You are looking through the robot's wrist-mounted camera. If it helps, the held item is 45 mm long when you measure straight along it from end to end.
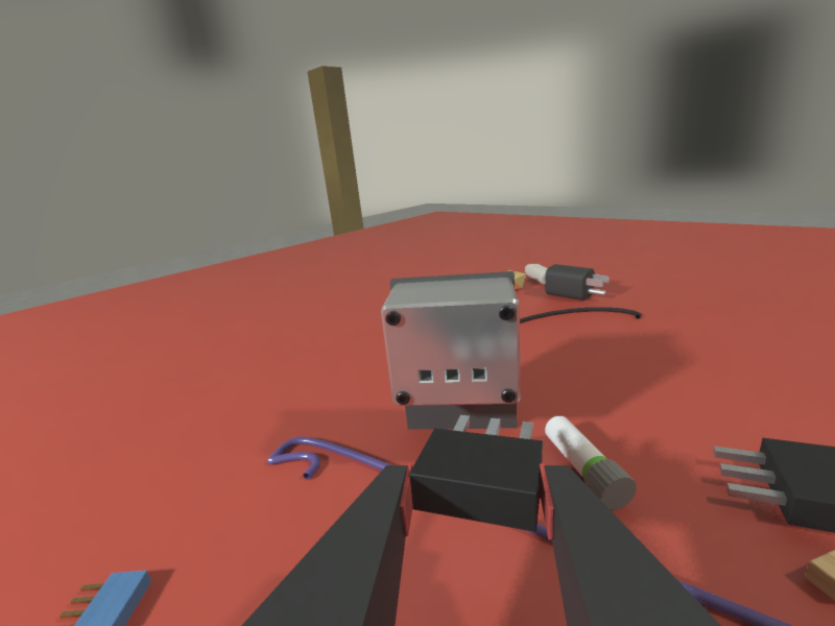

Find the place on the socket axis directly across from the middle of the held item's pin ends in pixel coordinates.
[449, 412]
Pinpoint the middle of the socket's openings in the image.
[452, 375]
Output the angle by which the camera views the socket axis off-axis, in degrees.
30°
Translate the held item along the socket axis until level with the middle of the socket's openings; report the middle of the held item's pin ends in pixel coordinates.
[492, 384]
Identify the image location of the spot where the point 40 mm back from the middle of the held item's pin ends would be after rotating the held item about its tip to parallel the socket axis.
[503, 503]
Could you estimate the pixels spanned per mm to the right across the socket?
2.2
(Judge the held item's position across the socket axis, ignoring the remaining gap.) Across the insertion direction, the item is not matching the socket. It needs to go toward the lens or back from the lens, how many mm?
Toward the lens, 4.4 mm.
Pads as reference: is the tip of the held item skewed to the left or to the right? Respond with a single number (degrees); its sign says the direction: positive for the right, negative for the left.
12
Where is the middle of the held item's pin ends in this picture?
[495, 422]
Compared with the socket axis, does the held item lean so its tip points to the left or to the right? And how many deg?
right, 12°
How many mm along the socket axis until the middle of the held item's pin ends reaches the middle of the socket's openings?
28.5 mm
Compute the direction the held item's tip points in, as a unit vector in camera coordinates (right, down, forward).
[0.32, -0.27, 0.91]
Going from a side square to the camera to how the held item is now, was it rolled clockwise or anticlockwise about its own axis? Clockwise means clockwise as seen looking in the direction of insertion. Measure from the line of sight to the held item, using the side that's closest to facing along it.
anticlockwise
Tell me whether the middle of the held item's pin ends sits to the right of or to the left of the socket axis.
right
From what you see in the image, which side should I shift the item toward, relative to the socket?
The left
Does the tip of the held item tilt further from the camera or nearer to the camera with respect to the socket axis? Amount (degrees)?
further, 5°
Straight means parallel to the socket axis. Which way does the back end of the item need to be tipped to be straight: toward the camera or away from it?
The back end needs to be tipped away from the camera.
